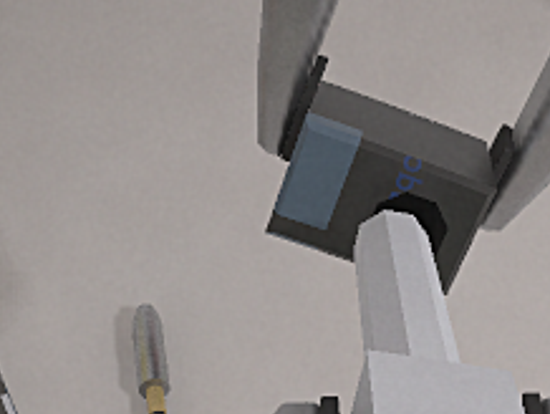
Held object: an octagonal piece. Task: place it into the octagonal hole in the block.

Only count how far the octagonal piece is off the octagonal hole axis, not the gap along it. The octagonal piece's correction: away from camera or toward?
Away from the camera.
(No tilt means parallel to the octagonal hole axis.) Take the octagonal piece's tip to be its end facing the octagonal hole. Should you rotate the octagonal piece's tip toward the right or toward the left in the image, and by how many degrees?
Toward the right, 6°
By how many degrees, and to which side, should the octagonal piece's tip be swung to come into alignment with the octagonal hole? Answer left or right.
6 degrees, right
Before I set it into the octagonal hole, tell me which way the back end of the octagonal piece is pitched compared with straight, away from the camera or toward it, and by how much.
Away from the camera by 2°
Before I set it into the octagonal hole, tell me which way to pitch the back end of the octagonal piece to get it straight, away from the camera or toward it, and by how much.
Toward the camera by 2°
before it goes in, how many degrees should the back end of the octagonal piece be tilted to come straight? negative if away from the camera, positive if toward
+2°
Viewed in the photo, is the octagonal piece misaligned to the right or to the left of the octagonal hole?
Left
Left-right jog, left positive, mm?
-3.0 mm
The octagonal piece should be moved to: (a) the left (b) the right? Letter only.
b
